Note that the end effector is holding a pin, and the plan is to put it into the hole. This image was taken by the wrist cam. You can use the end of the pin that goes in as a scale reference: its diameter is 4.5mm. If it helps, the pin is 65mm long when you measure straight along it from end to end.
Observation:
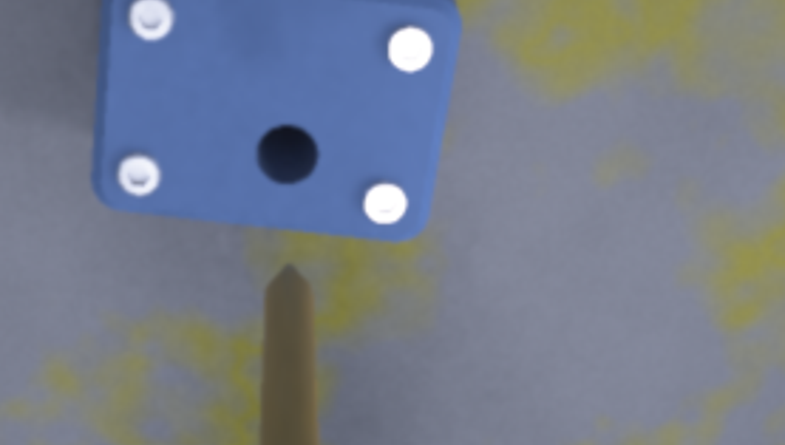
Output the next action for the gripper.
It's lined up and straight, so push it straight in.

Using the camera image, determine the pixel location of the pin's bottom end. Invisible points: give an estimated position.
(289, 266)

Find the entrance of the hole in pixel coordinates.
(287, 154)

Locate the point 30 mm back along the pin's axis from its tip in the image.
(289, 420)

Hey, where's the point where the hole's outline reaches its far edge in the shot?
(287, 184)

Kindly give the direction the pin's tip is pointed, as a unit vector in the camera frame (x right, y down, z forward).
[0.00, -0.49, 0.87]

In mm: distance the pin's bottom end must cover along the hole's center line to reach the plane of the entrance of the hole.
31.4 mm

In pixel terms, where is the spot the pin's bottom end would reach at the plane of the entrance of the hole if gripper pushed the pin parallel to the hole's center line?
(289, 153)

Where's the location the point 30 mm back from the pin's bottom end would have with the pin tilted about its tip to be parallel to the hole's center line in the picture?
(288, 422)
